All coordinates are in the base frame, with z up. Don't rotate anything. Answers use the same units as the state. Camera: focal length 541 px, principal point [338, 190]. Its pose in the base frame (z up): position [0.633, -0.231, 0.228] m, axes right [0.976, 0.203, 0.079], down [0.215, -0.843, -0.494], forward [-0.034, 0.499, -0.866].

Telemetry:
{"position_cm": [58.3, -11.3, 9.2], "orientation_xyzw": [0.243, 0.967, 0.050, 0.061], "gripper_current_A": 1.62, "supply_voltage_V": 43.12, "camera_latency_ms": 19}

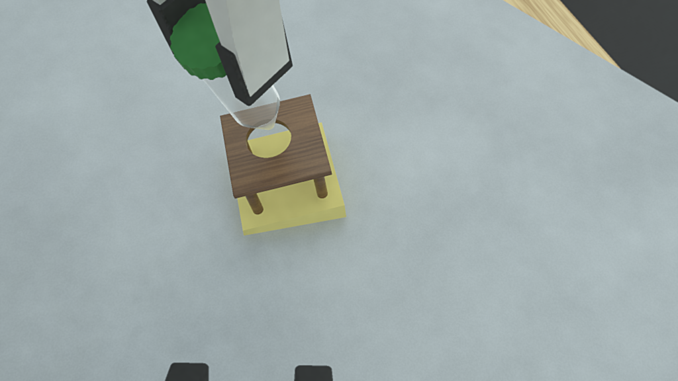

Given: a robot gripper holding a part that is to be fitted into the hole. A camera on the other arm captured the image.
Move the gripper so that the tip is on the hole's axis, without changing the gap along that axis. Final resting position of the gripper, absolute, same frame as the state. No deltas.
[58.1, -11.3, 9.2]

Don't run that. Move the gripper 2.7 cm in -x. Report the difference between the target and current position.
[-2.7, 0.0, 0.0]
